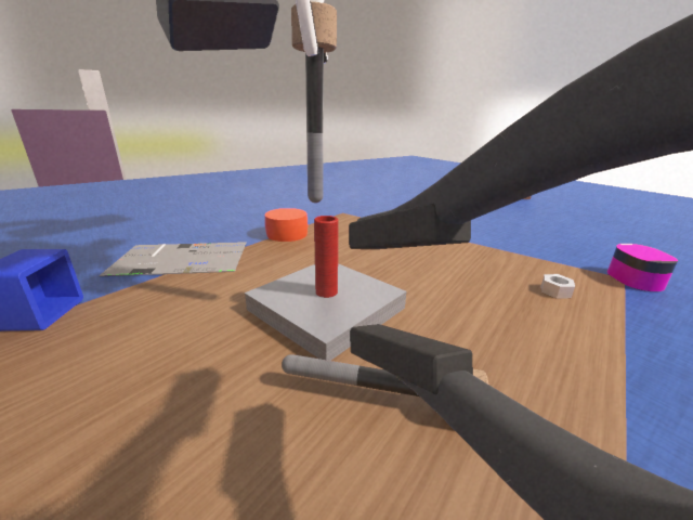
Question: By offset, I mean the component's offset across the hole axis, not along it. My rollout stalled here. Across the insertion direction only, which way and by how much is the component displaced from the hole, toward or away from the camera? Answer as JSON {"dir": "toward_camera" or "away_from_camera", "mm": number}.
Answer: {"dir": "toward_camera", "mm": 3.2}
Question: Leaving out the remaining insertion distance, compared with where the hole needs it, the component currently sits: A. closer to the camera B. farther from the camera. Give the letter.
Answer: A
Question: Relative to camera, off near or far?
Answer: Near
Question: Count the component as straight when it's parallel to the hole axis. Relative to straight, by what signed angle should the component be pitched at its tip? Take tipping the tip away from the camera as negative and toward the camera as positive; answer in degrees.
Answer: -3°
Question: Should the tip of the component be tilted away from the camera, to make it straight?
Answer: Yes
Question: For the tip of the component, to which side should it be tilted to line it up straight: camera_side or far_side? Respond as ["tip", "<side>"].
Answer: ["tip", "far_side"]
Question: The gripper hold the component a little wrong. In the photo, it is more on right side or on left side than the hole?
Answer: Left side
